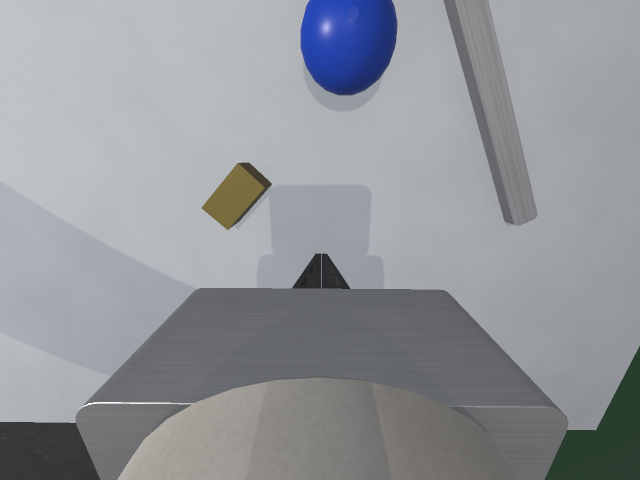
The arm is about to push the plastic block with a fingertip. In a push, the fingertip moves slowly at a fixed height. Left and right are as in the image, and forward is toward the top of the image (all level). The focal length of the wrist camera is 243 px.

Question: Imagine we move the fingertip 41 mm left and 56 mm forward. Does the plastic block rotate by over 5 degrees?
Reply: Yes.

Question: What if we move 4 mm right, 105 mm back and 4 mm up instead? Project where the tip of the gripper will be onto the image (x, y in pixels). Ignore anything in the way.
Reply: [325, 378]

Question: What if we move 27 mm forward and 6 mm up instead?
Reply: [321, 223]
